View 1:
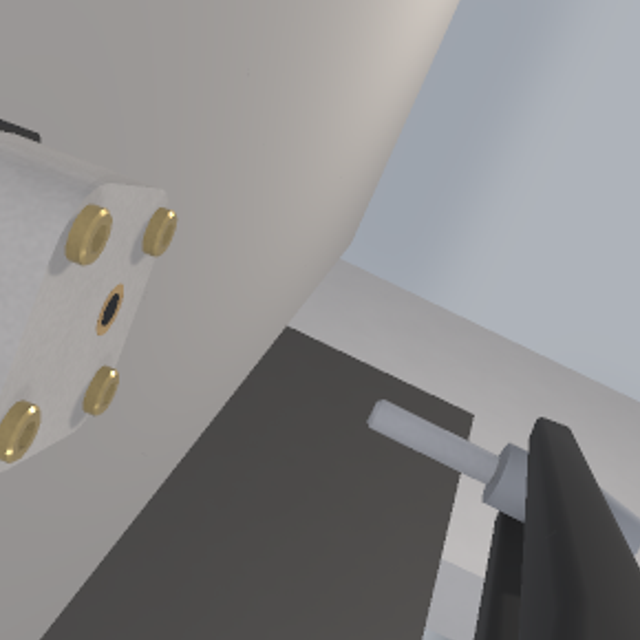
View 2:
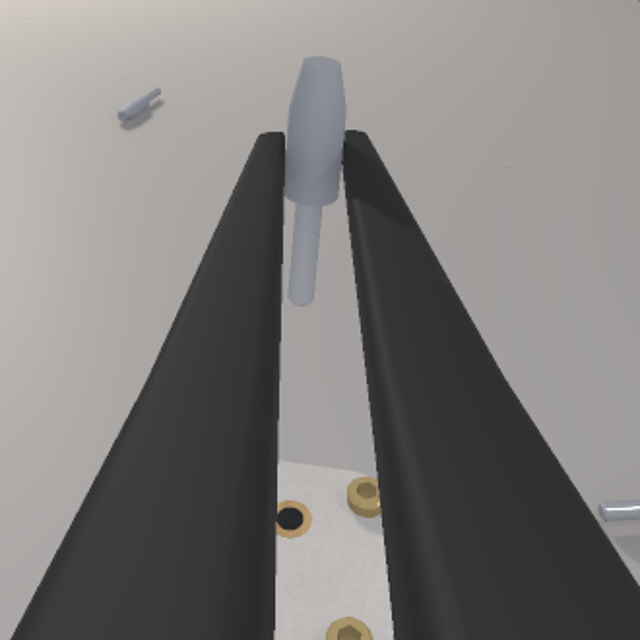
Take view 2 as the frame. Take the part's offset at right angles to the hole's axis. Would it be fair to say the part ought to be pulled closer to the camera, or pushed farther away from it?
pulled

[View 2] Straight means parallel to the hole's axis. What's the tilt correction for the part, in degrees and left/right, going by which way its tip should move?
6° right

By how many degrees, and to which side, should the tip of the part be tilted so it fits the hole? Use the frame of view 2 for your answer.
6° to the right

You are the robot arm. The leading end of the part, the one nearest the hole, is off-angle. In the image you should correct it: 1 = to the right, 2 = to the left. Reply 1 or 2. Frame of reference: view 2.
1

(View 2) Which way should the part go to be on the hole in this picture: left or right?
left
